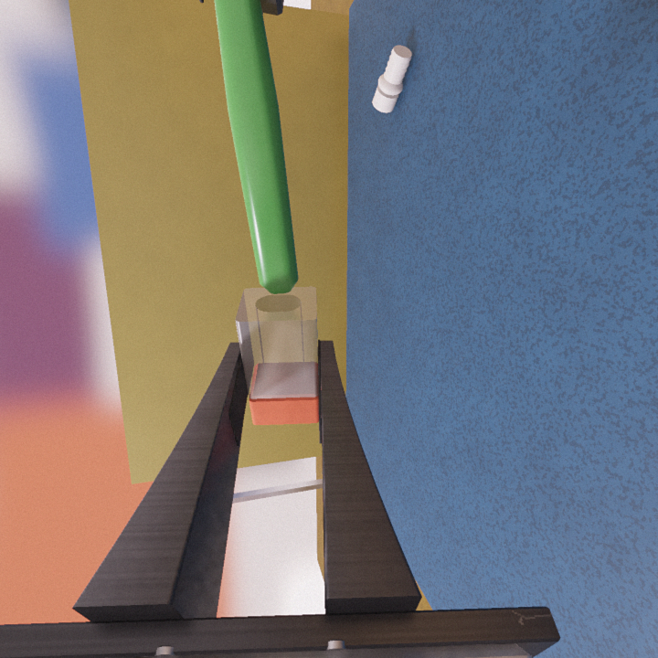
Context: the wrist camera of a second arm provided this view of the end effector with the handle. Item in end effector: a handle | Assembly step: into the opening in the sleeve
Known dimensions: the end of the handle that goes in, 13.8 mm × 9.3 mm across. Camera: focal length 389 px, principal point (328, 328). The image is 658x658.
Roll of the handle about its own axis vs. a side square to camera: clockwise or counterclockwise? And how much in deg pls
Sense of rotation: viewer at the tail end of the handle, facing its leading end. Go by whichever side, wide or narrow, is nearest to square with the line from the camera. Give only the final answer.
clockwise, 8°
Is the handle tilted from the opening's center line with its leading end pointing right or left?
right
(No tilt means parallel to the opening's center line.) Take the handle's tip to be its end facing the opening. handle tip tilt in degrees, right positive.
3
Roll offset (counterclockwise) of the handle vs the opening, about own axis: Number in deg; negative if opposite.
0
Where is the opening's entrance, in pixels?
(278, 303)
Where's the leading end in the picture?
(280, 289)
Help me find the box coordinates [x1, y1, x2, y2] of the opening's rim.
[255, 294, 300, 312]
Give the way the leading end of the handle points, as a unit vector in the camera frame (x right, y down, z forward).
[0.06, 0.81, 0.59]
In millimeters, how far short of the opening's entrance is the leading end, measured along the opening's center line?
4.4 mm
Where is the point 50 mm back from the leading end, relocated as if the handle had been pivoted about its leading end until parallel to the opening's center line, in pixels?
(267, 135)
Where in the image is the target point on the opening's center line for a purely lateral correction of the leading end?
(277, 292)
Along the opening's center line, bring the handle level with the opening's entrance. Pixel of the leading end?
(281, 300)
